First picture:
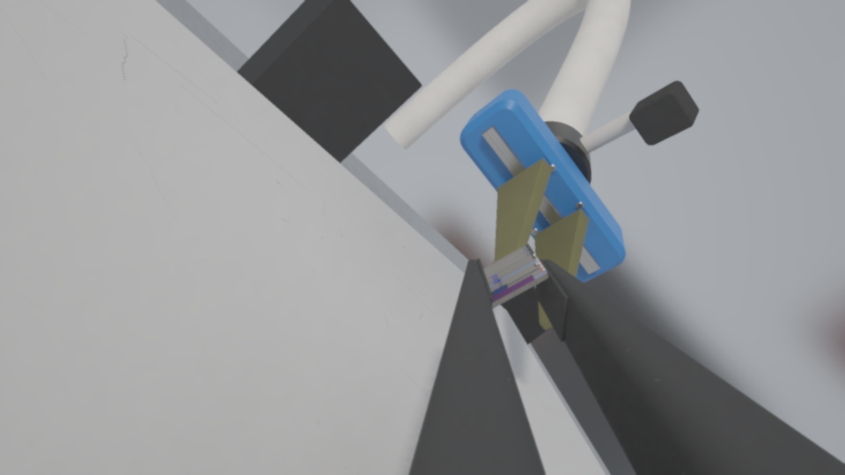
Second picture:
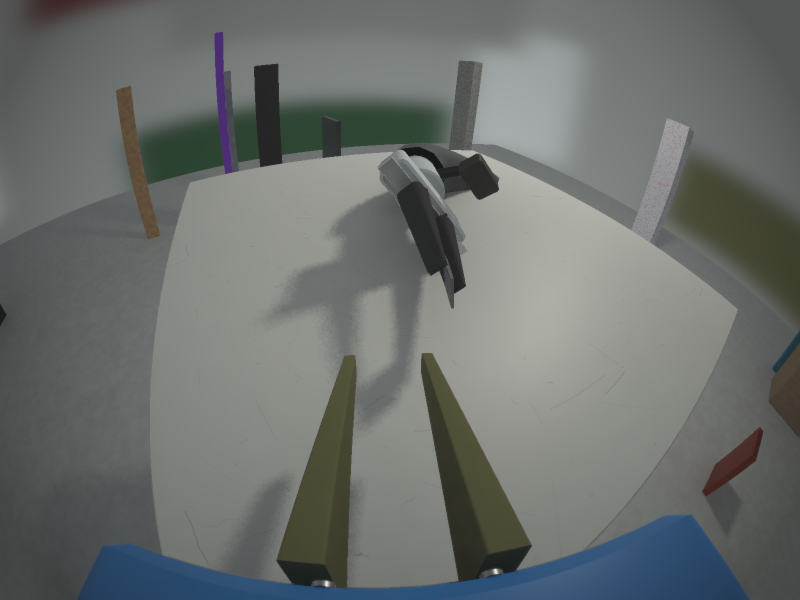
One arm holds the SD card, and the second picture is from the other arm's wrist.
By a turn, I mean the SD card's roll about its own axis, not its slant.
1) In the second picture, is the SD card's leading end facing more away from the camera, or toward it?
Toward

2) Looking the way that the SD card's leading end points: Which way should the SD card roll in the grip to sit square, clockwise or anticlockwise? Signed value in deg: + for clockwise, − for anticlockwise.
32

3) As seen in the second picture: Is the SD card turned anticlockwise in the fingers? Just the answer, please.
No

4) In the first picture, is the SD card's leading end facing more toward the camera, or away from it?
Away

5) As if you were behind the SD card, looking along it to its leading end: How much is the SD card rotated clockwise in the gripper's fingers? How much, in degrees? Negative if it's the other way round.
-32

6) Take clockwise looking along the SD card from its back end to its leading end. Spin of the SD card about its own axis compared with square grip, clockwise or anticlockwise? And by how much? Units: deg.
Anticlockwise, 32°
